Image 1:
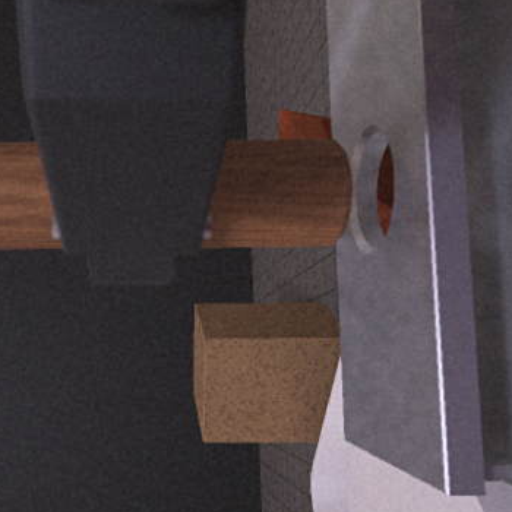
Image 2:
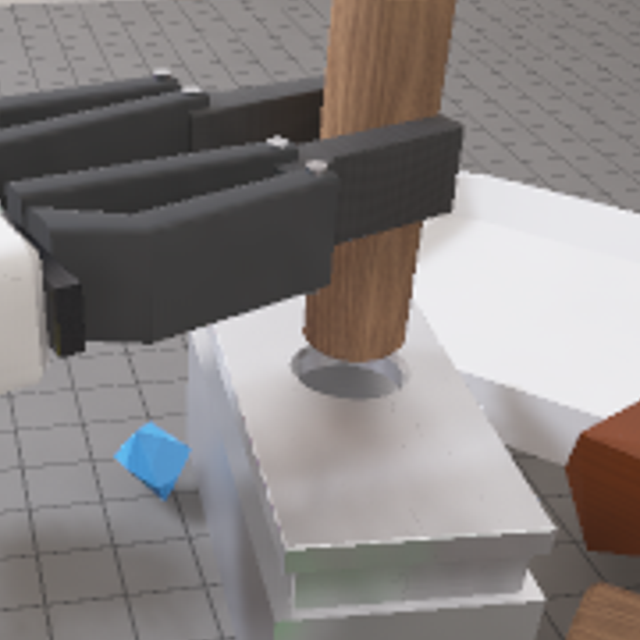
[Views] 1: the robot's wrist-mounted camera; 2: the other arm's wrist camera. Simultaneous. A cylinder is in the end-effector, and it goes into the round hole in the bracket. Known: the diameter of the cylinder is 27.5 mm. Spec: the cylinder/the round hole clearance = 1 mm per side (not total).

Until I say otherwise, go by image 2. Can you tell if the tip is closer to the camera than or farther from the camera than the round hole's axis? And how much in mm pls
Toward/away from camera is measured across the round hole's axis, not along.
farther, 0.5 mm
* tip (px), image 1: (337, 193)
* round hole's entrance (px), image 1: (369, 190)
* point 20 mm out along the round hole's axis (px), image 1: (290, 191)
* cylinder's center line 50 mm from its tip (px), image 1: (142, 194)
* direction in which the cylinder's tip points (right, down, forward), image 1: [1.00, -0.01, -0.02]
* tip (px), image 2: (353, 340)
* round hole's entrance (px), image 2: (350, 368)
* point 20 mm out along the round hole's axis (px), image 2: (358, 301)
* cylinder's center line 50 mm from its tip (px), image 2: (375, 156)
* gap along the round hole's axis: 8.1 mm
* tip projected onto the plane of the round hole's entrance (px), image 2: (349, 367)
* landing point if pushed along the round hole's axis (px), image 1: (369, 192)
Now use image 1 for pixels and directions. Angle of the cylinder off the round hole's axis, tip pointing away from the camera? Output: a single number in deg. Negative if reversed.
0.0
